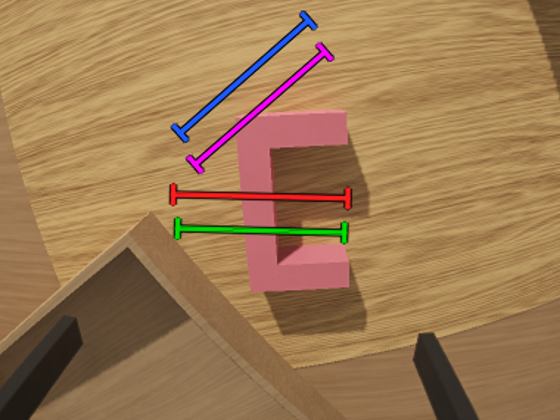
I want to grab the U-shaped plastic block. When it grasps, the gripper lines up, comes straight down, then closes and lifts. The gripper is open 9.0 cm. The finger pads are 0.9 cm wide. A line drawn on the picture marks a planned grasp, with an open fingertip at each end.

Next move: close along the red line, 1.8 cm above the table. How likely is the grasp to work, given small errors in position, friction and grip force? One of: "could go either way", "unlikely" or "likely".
likely
